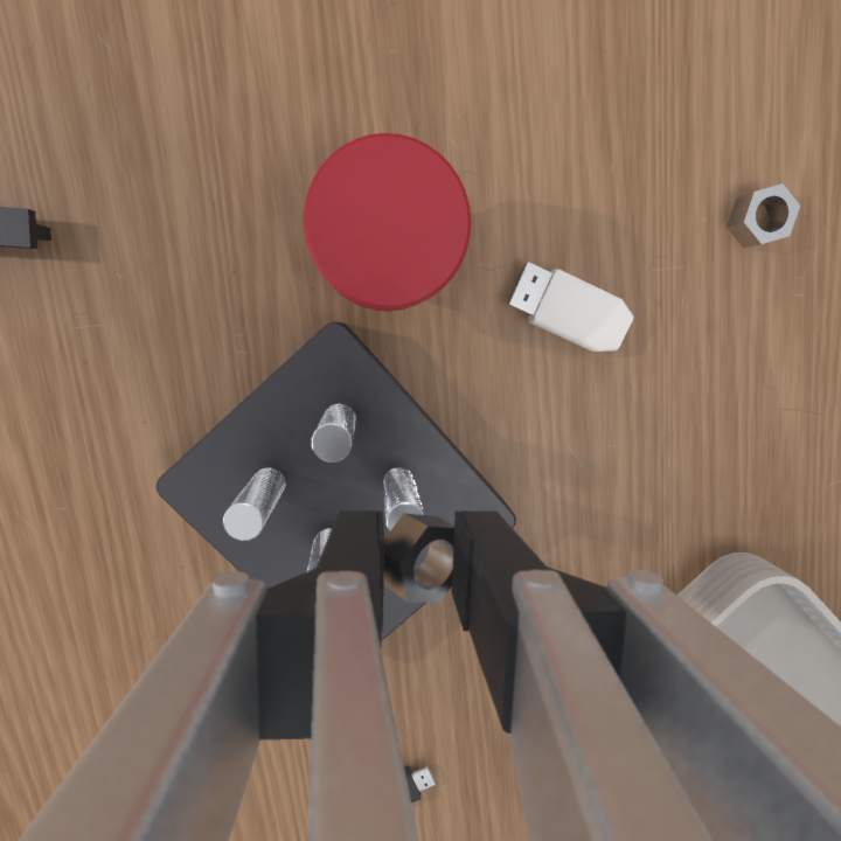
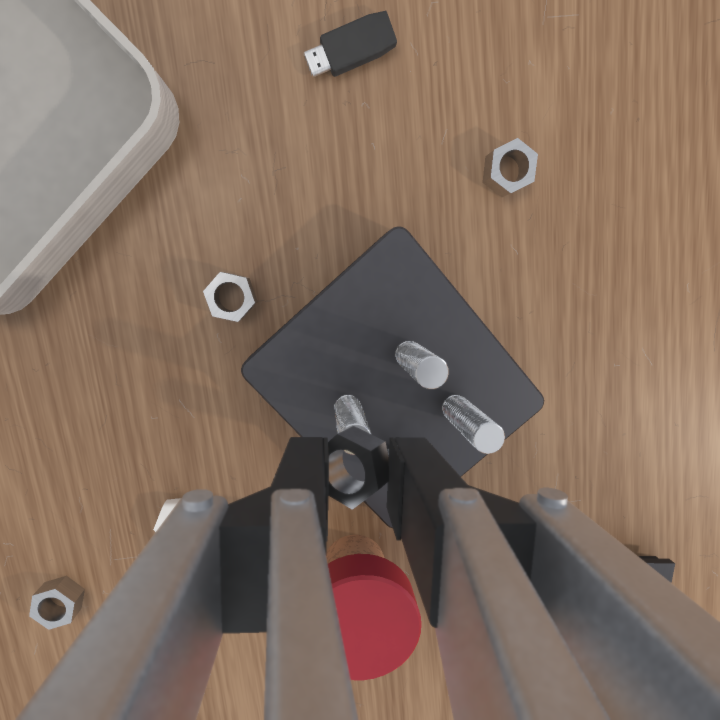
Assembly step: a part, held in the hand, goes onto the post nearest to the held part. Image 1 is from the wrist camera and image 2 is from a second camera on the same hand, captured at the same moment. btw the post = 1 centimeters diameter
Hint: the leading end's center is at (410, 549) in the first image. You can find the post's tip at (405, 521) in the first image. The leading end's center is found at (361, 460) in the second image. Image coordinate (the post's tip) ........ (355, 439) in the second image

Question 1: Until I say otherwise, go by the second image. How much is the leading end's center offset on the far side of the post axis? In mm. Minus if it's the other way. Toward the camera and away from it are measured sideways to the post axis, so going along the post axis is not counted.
-0.3
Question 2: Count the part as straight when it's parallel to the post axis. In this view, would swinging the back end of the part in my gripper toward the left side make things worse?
Yes
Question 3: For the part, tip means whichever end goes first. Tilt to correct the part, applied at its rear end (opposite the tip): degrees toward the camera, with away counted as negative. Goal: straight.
-10.6°
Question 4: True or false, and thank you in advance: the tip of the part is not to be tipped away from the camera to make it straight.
True
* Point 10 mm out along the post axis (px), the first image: (408, 536)
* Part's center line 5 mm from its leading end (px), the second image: (351, 467)
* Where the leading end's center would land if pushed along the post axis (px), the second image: (355, 438)
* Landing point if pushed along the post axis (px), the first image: (405, 522)
